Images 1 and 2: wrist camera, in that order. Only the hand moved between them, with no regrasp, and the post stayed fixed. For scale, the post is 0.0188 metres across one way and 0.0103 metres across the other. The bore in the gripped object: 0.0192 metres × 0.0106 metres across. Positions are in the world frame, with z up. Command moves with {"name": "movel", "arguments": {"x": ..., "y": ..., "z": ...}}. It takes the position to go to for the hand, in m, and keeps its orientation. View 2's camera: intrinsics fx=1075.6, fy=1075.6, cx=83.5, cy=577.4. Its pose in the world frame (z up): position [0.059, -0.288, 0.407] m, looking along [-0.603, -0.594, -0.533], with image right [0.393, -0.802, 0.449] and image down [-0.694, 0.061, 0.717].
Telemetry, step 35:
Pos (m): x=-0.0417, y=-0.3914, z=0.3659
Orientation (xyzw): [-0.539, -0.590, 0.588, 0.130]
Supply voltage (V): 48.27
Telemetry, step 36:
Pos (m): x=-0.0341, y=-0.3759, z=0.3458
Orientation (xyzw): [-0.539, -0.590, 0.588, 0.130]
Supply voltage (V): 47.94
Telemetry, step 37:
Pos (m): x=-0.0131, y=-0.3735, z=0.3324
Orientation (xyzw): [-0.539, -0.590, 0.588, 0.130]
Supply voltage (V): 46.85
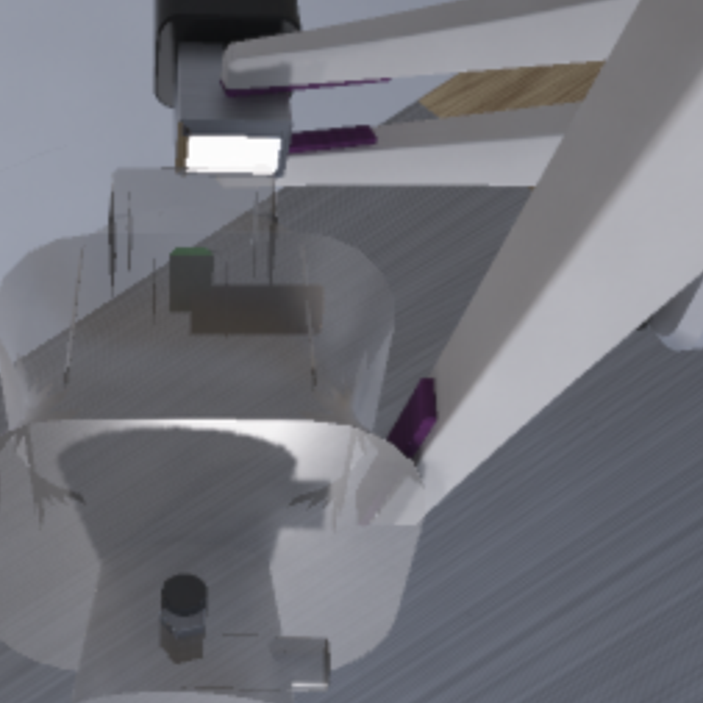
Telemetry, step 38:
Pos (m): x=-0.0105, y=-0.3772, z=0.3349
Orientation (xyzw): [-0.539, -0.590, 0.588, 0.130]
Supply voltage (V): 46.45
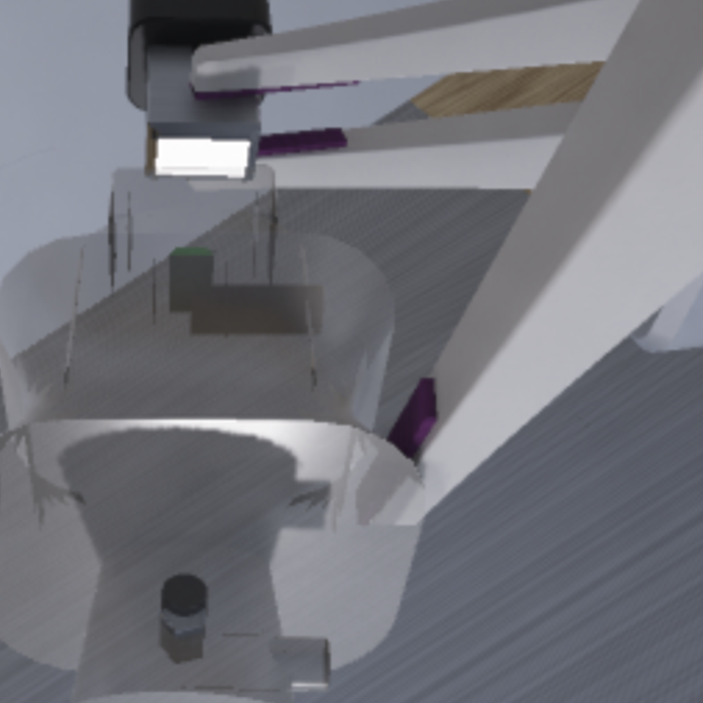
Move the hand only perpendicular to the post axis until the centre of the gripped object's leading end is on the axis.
{"name": "movel", "arguments": {"x": -0.0113, "y": -0.3796, "z": 0.3359}}
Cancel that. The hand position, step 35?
x=-0.0417, y=-0.3914, z=0.3659
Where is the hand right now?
x=-0.0105, y=-0.3772, z=0.3349
